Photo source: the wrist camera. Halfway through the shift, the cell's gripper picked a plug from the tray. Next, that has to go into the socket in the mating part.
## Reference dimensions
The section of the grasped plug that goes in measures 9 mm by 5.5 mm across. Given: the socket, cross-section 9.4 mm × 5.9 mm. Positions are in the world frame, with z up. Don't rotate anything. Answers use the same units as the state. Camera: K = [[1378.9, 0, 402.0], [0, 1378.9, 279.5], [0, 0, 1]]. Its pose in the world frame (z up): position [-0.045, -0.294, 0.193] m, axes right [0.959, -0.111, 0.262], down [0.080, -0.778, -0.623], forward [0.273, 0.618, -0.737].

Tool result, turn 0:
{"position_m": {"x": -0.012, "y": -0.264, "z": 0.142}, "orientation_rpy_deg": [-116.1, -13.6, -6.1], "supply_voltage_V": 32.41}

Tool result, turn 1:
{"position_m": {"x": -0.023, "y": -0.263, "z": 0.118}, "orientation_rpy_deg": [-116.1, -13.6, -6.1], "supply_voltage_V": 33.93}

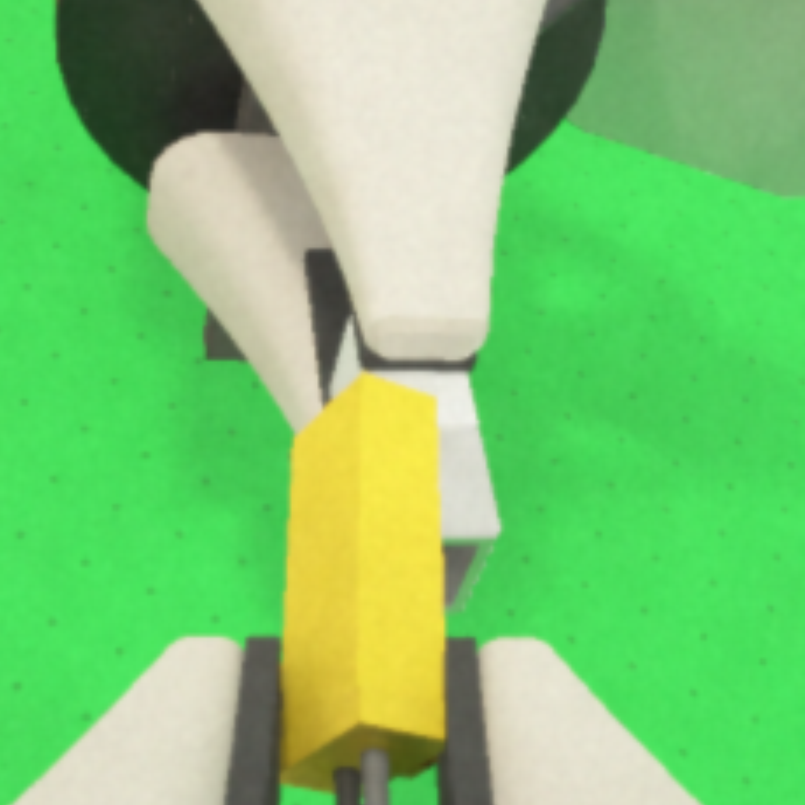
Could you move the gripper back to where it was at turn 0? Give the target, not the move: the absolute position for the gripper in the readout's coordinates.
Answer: {"x": -0.012, "y": -0.264, "z": 0.142}
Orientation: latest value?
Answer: [-116.1, -13.6, -6.1]
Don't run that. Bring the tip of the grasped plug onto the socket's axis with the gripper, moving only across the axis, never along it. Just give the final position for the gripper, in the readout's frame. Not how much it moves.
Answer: {"x": -0.012, "y": -0.264, "z": 0.096}
